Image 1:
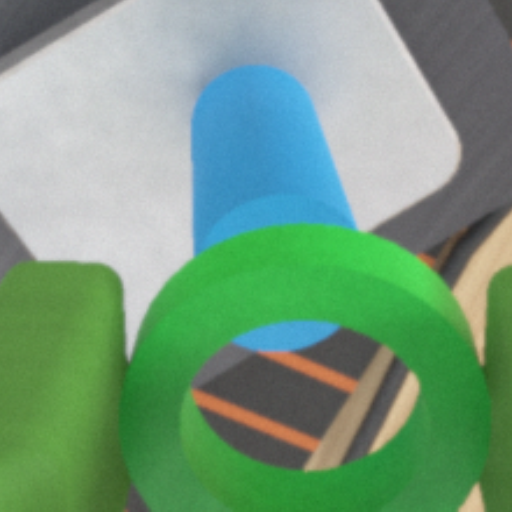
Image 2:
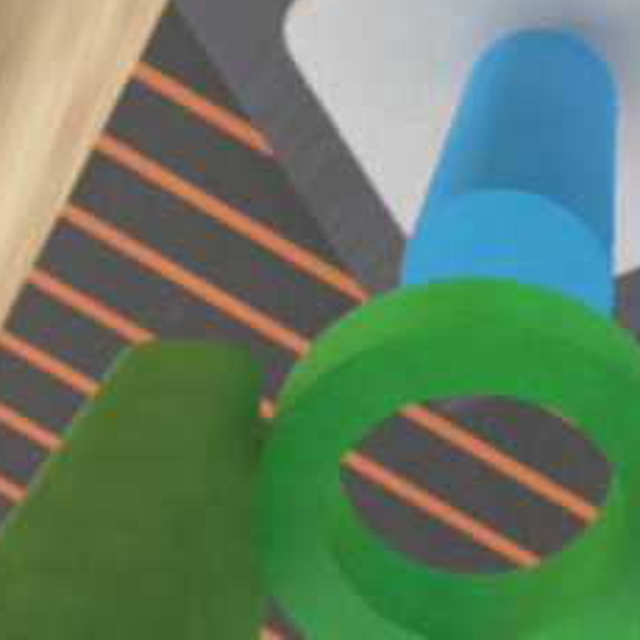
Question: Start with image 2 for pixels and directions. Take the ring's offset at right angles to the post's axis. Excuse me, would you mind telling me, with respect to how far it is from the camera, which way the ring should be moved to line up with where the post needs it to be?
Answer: Nearer the camera
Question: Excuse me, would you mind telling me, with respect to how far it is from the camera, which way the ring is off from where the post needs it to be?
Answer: Too far from the camera
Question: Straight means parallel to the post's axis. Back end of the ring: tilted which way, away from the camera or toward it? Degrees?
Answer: Toward the camera, 3.2°
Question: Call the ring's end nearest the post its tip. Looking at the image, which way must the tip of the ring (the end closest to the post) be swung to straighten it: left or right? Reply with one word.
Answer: right
